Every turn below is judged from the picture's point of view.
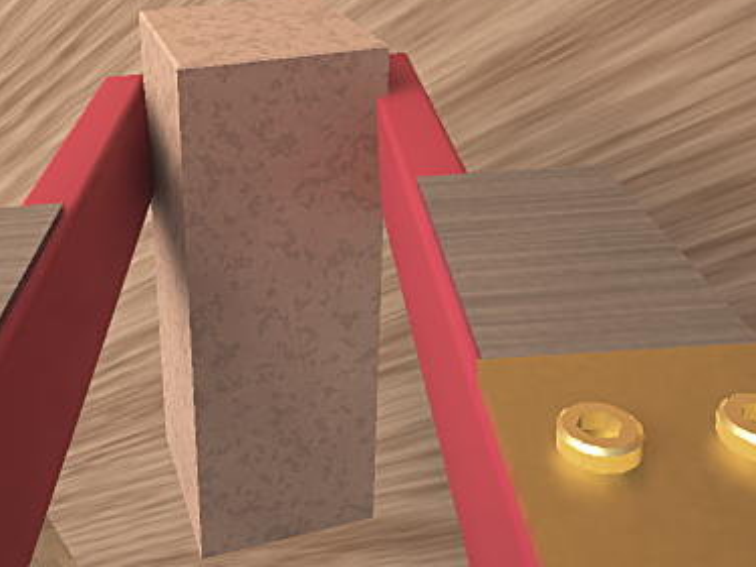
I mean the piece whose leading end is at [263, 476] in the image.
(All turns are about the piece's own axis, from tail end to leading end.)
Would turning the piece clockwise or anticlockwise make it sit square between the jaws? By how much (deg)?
18 degrees clockwise
